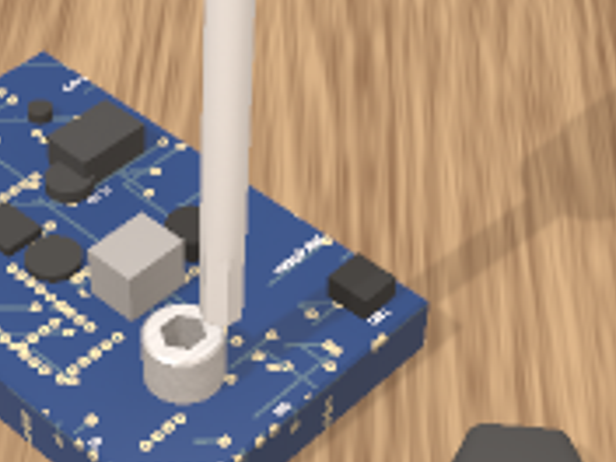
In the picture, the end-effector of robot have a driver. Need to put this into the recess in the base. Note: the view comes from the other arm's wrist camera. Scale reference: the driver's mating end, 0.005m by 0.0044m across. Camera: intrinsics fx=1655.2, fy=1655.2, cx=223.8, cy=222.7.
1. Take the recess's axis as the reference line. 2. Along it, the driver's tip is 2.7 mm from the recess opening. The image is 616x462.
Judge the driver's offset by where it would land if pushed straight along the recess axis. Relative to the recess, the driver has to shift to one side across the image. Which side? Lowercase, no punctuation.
left
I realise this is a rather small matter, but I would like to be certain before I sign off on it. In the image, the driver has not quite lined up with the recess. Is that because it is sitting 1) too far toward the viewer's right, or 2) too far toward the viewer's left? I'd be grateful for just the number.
1
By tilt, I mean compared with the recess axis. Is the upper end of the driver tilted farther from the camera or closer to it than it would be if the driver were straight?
farther
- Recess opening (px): [183, 332]
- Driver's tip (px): [220, 315]
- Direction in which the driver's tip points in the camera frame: [-0.02, 0.81, 0.59]
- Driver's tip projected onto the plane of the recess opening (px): [220, 331]
